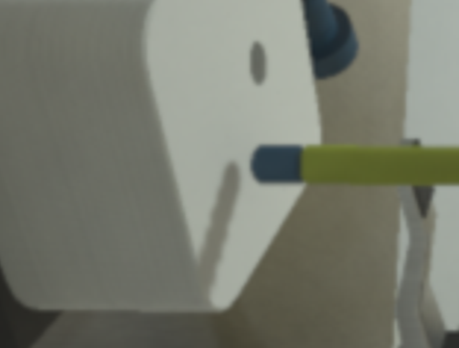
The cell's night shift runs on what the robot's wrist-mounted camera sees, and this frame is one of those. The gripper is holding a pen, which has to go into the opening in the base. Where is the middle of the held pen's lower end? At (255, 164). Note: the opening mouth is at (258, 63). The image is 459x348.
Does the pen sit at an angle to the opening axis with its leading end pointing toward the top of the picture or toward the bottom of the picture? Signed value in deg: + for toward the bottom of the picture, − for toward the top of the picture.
0
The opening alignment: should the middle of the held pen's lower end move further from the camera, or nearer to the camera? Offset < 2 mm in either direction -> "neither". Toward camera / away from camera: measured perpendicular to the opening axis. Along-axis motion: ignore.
further
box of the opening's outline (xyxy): [249, 41, 266, 85]
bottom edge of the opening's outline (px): (258, 85)
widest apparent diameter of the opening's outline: 45 px
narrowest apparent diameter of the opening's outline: 17 px
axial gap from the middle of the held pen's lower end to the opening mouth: 3.3 mm
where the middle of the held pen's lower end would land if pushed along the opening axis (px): (237, 164)
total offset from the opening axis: 21.1 mm
